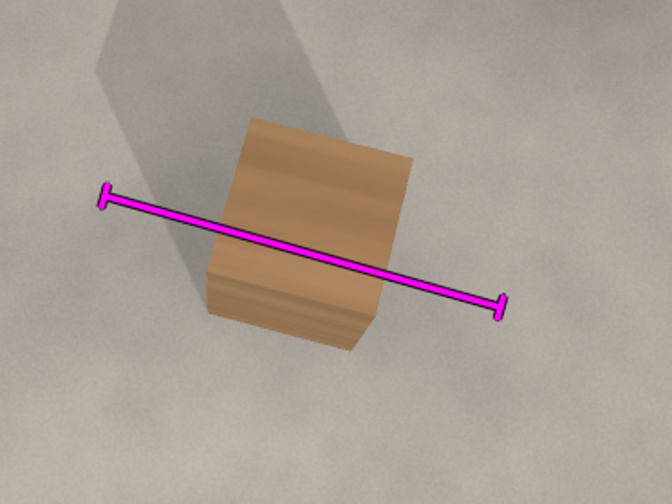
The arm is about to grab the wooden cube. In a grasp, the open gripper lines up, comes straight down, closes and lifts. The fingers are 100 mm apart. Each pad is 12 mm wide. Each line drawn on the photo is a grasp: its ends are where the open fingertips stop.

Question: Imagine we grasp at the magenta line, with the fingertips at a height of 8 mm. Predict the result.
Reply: It's held firmly, and lifts cleanly.
